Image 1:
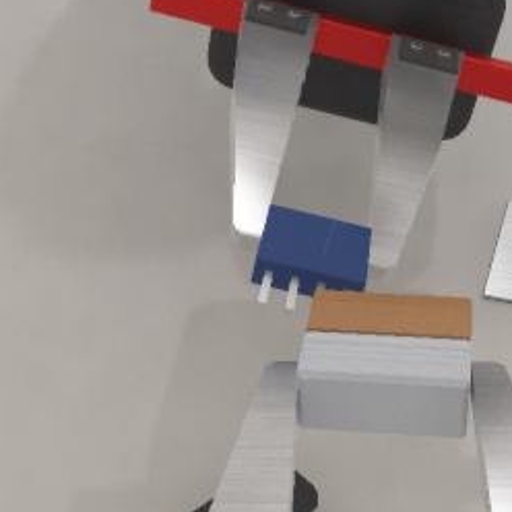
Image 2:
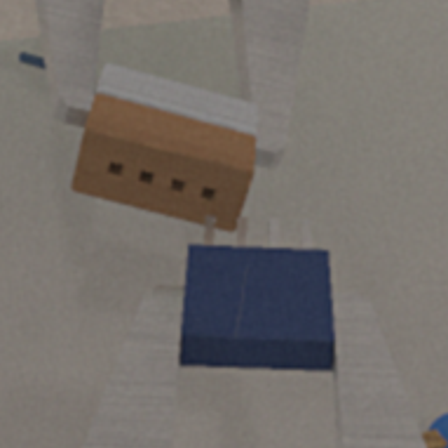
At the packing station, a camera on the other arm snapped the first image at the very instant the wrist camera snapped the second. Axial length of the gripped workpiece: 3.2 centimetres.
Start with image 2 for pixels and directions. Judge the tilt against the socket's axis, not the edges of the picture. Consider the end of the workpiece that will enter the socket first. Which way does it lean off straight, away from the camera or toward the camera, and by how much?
Toward the camera, 2°

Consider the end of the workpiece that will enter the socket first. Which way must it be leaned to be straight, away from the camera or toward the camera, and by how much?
Away from the camera, 2°

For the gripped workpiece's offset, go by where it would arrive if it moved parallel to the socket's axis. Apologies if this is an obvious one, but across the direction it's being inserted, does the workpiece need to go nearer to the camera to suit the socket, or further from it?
nearer

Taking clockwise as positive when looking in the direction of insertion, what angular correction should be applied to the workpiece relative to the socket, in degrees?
14°

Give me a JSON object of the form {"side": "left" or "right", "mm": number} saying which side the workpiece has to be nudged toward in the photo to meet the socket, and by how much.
{"side": "left", "mm": 16.0}

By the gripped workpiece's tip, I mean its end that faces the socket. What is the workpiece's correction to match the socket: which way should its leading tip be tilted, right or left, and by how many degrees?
Right, 2 degrees

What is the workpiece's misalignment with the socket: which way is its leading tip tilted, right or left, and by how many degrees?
Left, 2 degrees
